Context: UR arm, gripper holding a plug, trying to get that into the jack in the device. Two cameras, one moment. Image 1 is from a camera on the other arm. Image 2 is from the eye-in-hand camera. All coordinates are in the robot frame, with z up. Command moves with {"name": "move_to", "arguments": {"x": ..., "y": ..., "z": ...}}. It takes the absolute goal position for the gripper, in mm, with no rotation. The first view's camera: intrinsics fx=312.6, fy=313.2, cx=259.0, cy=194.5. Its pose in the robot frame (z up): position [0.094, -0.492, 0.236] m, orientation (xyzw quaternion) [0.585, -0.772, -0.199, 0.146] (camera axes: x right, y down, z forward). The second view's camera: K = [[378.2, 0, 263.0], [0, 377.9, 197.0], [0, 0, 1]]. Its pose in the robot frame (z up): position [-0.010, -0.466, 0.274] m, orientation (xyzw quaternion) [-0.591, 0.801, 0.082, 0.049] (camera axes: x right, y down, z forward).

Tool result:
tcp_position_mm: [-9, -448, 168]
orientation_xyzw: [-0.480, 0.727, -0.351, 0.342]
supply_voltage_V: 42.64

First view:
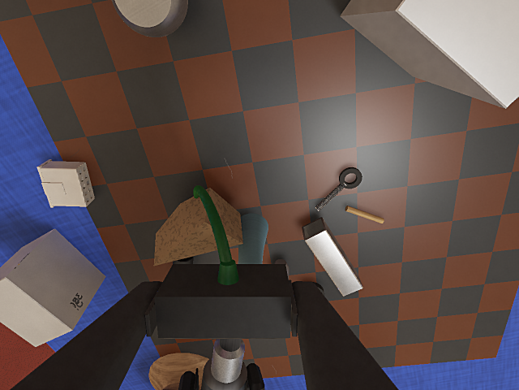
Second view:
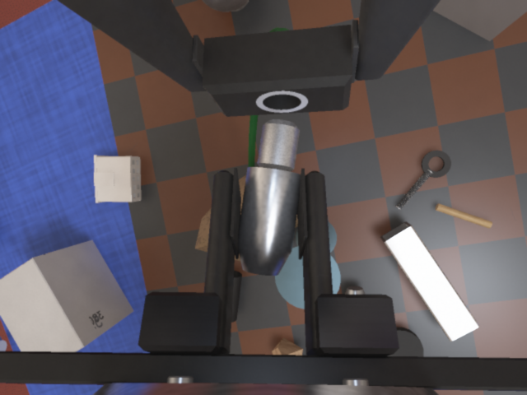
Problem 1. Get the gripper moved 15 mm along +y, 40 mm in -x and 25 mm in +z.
{"name": "move_to", "arguments": {"x": -49, "y": -433, "z": 193}}
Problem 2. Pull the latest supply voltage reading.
42.64 V
